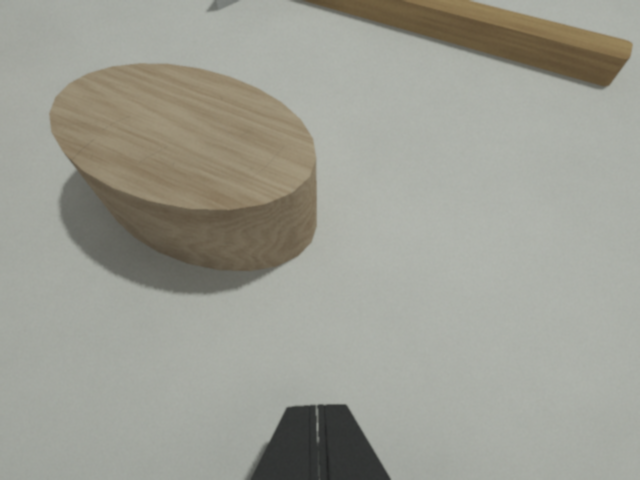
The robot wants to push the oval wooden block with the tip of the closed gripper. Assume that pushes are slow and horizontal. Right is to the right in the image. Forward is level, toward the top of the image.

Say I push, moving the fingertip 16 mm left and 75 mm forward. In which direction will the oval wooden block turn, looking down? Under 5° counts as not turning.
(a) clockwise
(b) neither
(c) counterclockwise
c
